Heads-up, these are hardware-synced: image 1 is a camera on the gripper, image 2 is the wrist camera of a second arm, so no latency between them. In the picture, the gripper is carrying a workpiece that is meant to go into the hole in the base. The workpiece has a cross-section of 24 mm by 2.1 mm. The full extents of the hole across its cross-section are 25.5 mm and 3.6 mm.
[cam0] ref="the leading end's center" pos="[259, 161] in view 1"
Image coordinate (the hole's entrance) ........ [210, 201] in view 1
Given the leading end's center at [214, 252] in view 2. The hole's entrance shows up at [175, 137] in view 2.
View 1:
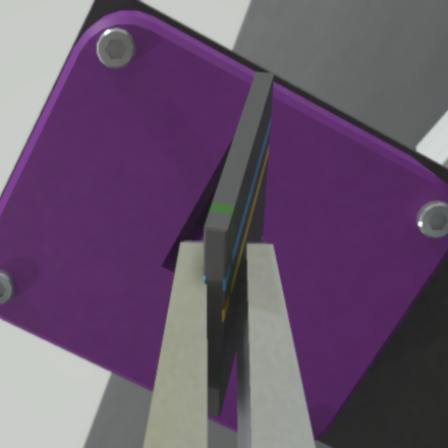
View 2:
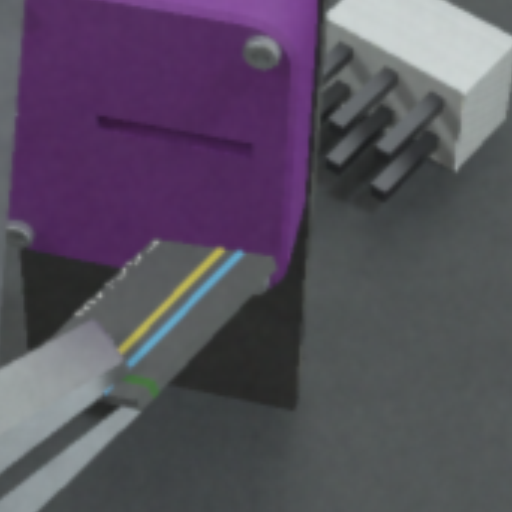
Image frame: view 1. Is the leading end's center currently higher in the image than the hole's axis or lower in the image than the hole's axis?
Higher

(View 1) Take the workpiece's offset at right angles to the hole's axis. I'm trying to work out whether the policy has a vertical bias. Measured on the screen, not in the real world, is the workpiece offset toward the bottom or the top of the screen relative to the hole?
Top

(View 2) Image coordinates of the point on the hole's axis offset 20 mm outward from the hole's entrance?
[141, 232]

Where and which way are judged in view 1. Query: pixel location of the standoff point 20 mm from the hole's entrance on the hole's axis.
[219, 240]

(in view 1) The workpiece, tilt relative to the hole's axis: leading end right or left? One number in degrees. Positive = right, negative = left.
+13

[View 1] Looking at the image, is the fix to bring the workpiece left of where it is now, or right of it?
The fix is to bring it left.

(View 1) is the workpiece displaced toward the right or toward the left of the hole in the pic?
toward the right

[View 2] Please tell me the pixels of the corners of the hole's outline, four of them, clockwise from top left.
[97, 115], [253, 144], [253, 159], [98, 130]

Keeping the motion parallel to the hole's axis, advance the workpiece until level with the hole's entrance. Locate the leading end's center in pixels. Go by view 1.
[243, 129]

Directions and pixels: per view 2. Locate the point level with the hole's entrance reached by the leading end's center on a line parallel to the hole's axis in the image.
[247, 146]

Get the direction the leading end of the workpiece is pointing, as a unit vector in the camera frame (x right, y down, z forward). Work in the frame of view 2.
[0.58, -0.47, 0.66]

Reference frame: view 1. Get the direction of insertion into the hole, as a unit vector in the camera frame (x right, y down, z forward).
[0.03, -0.34, 0.94]

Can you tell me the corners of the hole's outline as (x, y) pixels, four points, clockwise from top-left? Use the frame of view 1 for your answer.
[242, 121], [263, 132], [180, 276], [160, 266]

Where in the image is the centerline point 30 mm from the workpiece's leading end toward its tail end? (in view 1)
[216, 317]

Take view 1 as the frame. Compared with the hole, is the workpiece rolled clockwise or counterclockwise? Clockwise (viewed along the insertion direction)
Counterclockwise

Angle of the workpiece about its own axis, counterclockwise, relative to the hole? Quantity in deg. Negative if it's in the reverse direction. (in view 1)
+27

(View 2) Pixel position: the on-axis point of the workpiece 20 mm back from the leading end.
[130, 336]

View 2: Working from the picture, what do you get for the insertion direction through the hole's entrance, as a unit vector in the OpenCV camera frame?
[0.22, -0.63, 0.75]

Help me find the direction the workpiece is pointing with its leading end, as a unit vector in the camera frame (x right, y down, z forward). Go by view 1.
[0.25, -0.61, 0.75]

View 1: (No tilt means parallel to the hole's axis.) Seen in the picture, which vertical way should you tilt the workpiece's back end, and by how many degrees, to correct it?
Up, 19°

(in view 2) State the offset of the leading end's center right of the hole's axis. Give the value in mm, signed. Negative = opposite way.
+11.3

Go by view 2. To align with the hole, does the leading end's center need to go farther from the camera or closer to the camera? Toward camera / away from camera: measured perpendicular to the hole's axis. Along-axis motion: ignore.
Farther
